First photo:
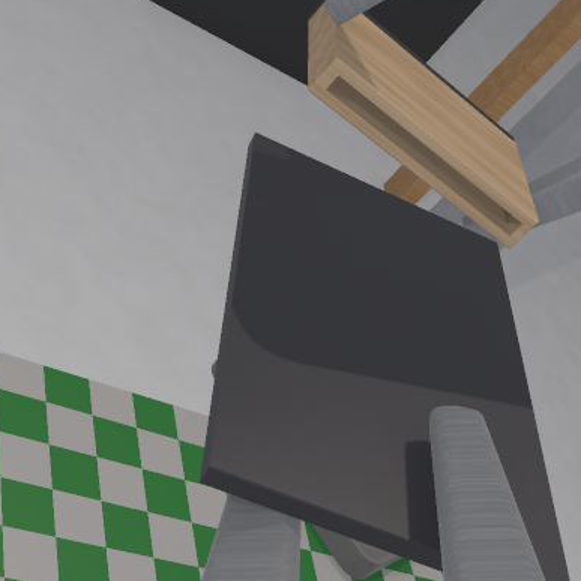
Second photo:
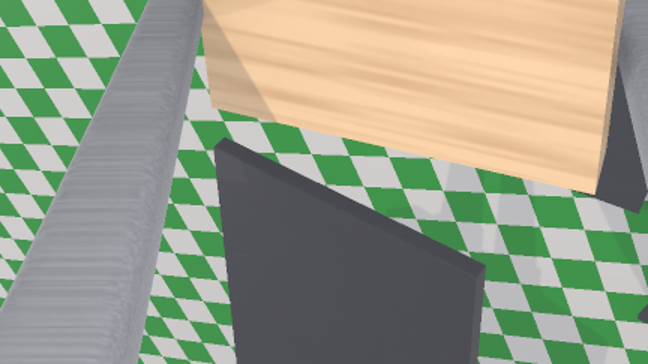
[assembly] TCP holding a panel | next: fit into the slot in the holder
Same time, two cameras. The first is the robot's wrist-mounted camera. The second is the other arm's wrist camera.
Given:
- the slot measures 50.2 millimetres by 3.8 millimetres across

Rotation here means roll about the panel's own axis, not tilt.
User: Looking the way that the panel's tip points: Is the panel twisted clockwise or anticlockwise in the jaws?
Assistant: Clockwise
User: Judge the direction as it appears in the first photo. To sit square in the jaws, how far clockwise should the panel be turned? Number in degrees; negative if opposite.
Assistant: -29
